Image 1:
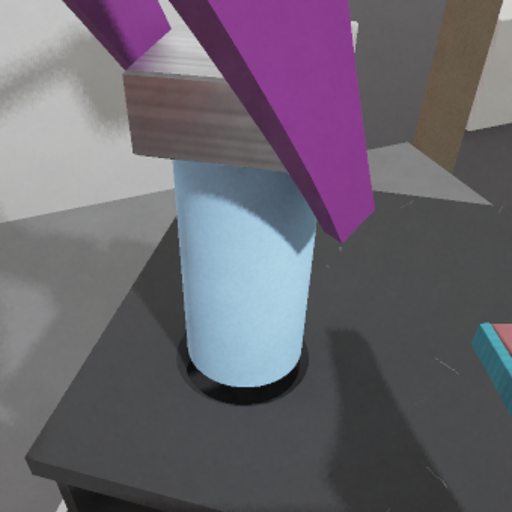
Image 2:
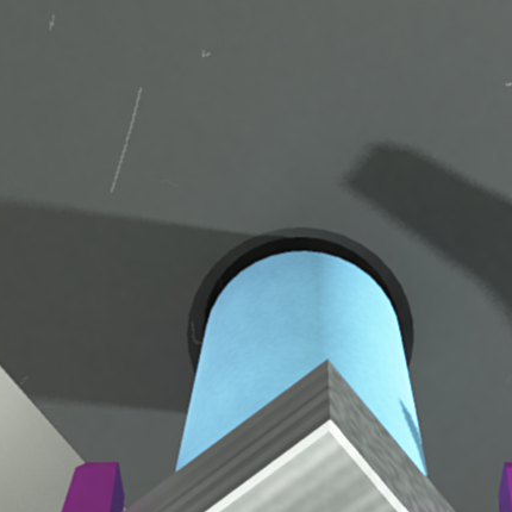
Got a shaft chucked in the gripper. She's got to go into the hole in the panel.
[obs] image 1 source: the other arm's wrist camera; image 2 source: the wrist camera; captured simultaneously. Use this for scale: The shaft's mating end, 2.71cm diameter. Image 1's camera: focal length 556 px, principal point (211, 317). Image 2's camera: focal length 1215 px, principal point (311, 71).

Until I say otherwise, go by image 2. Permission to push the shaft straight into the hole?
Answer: Yes. It's lined up and straight, so guide it straight in.
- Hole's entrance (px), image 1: (242, 354)
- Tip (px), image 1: (244, 343)
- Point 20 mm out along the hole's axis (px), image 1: (243, 291)
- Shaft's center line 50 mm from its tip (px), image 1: (248, 147)
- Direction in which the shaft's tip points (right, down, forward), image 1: [0.03, 0.73, 0.69]
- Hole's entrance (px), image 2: (300, 336)
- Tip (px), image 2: (302, 345)
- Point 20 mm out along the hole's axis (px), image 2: (299, 397)
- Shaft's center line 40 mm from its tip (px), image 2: (301, 492)
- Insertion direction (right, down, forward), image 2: [0.00, -0.17, 0.99]
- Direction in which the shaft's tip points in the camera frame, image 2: [0.00, -0.17, 0.99]
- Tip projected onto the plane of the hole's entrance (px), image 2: (302, 334)
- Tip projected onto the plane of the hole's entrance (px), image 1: (244, 354)
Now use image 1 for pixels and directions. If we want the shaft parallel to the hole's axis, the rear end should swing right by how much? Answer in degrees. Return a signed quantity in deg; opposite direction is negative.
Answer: 0
